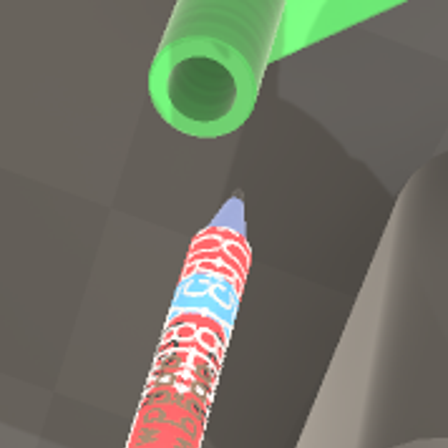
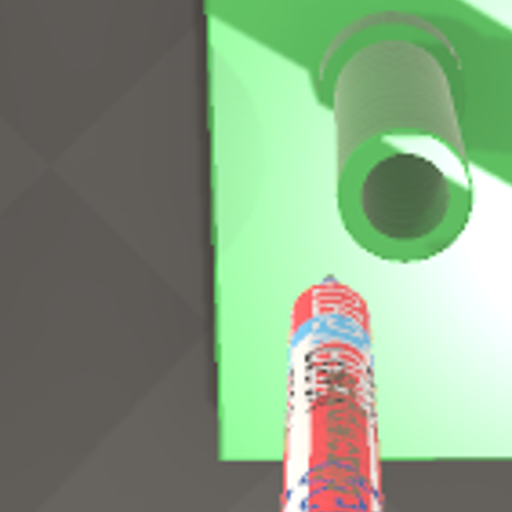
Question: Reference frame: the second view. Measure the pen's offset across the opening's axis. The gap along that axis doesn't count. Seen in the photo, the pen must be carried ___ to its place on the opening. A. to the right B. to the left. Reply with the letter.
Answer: A
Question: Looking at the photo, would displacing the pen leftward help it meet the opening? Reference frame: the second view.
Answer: No
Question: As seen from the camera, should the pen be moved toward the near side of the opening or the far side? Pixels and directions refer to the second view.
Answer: near
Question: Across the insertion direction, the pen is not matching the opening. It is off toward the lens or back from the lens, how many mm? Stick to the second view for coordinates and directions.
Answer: Back from the lens, 3.5 mm.
